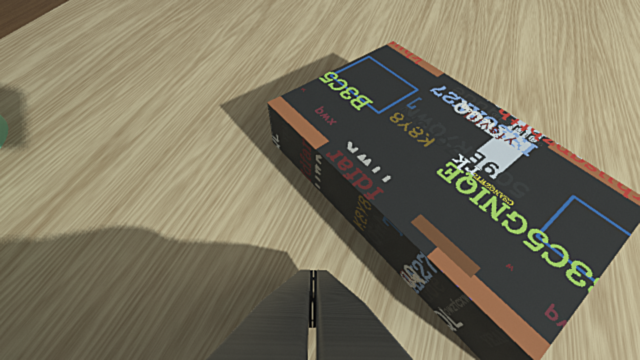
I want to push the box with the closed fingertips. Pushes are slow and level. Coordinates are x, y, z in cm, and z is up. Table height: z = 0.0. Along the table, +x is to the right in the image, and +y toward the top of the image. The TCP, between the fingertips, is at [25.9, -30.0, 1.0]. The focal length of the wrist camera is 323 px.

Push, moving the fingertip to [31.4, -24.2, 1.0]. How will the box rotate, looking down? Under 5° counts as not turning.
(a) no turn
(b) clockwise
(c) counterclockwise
a

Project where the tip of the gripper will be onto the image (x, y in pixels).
[408, 188]

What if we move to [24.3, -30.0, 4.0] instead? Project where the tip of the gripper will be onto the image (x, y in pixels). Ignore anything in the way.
[275, 262]
